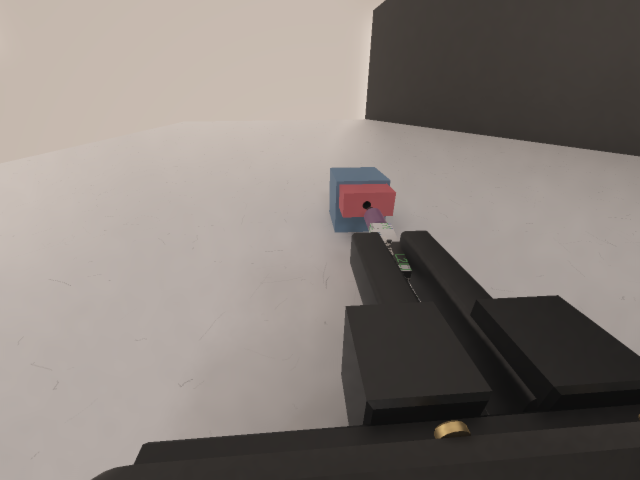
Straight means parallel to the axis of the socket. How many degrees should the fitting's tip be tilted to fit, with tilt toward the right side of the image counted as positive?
-4°
